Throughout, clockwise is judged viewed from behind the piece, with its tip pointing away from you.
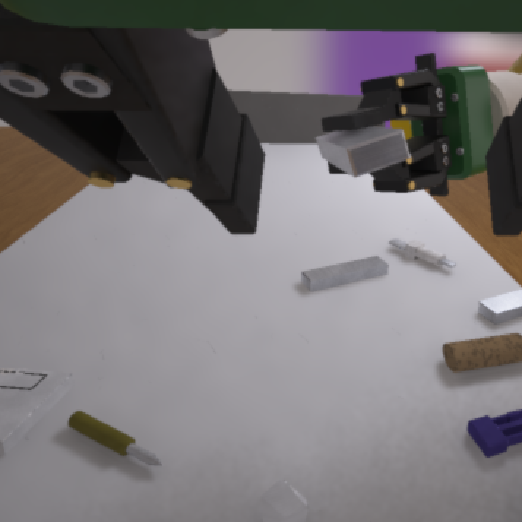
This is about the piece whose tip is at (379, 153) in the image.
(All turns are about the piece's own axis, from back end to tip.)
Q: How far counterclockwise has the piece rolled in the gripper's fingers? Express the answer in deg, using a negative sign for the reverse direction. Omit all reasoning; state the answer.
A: -10
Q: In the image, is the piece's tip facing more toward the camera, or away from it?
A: toward
